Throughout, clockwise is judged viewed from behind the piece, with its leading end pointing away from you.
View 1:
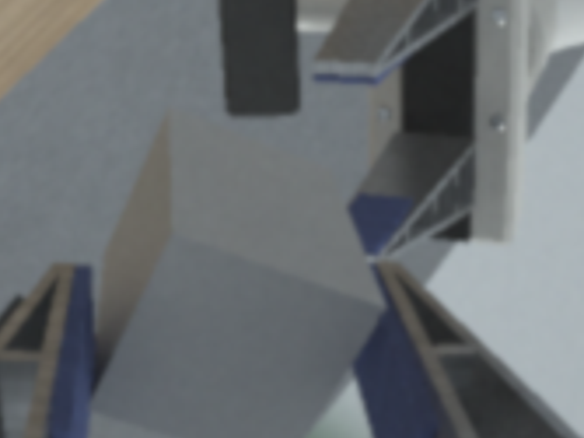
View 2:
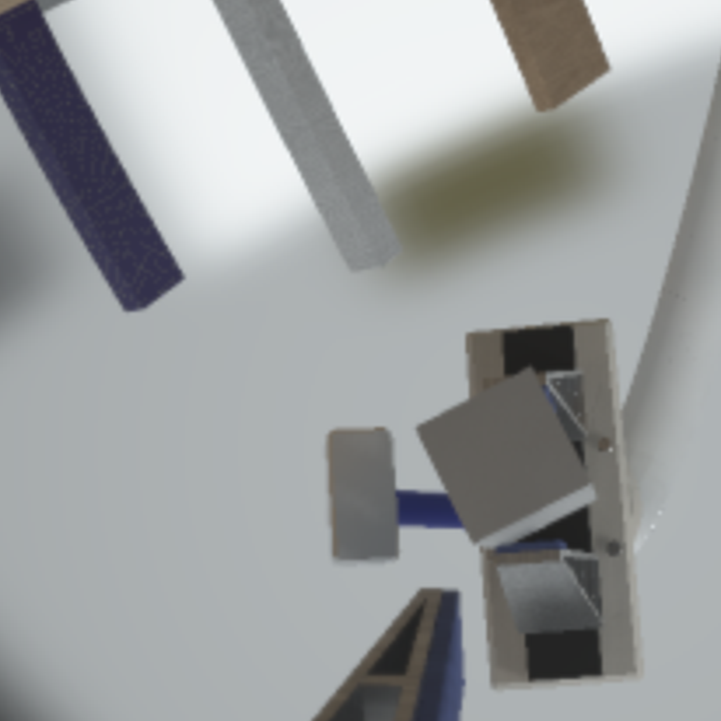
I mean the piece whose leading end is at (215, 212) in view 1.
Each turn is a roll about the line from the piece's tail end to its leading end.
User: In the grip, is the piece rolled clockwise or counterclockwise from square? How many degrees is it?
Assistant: 22 degrees clockwise
